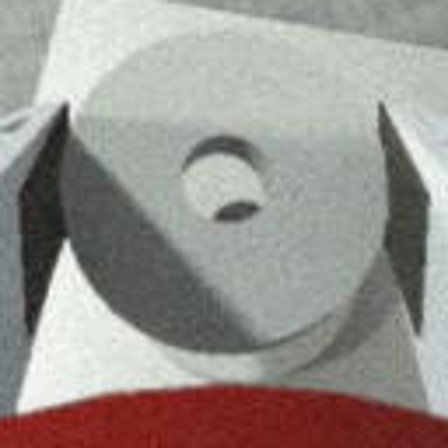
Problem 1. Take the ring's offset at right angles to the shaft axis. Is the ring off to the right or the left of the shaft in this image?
The left

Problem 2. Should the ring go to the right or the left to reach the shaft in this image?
The right

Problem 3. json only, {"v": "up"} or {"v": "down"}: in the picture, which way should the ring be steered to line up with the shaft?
{"v": "up"}

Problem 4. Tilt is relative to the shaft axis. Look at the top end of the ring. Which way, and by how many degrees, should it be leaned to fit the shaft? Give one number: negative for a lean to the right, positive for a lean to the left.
+5.9°
